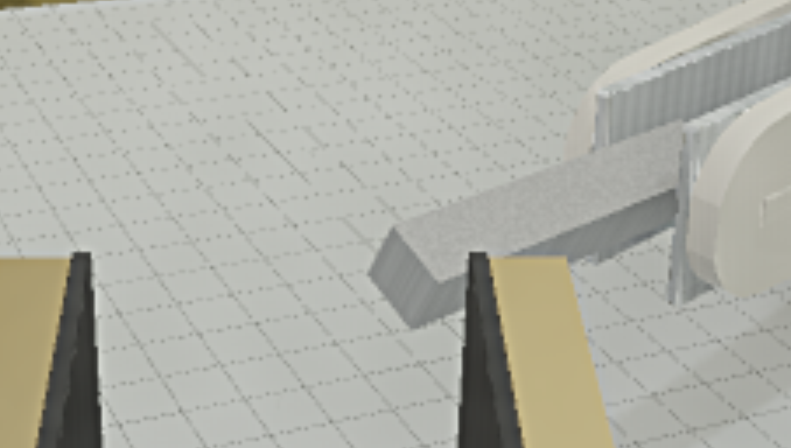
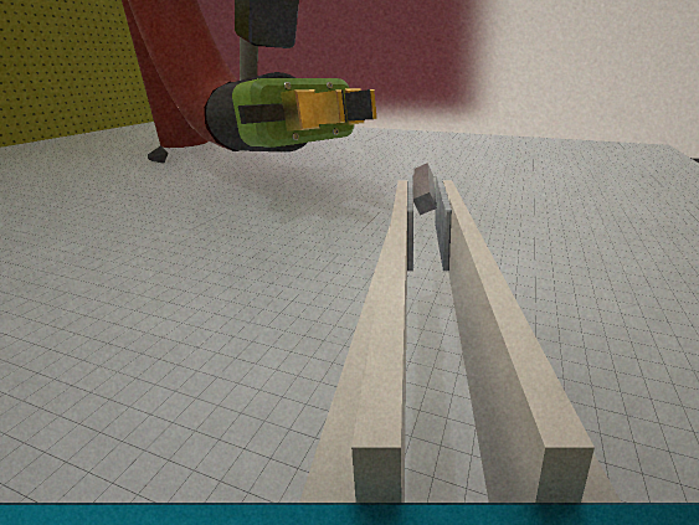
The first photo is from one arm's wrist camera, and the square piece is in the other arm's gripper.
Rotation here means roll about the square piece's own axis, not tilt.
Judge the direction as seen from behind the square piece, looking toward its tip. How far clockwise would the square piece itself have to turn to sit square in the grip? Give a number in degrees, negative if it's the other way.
25
